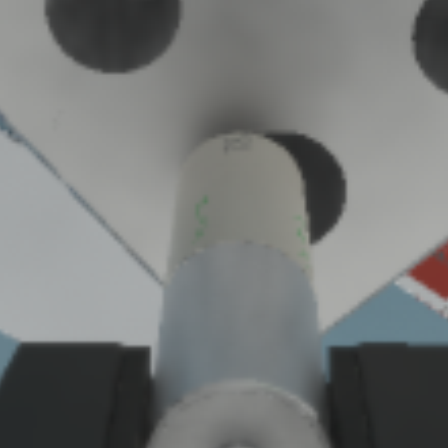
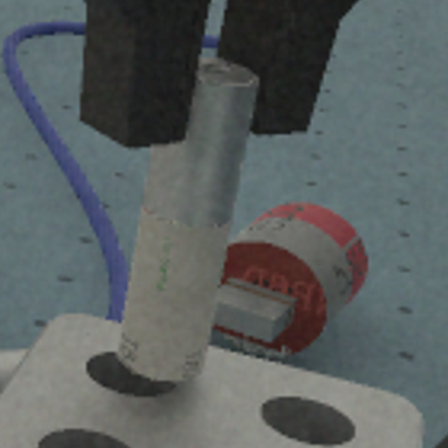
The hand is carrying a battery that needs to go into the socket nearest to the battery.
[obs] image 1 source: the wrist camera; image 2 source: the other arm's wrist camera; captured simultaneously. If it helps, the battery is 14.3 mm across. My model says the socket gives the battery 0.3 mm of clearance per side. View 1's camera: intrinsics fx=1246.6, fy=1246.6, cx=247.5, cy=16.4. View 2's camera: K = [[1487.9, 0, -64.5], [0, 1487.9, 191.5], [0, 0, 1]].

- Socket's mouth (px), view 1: (281, 192)
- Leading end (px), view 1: (240, 190)
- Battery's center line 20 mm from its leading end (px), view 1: (239, 275)
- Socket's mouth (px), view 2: (131, 373)
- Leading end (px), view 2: (159, 362)
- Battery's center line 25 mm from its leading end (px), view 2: (185, 221)
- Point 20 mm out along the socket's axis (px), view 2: (151, 262)
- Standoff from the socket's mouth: 1.9 mm
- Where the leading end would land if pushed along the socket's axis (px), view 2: (157, 372)
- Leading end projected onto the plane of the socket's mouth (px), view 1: (240, 183)

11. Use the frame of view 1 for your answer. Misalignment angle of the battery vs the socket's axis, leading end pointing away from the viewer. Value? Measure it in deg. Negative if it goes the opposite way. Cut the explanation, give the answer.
-0.9

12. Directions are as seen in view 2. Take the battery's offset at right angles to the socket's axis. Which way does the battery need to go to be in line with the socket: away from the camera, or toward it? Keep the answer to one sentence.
It needs to go toward the camera.

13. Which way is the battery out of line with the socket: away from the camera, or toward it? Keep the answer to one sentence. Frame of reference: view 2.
It is out of line away from the camera.
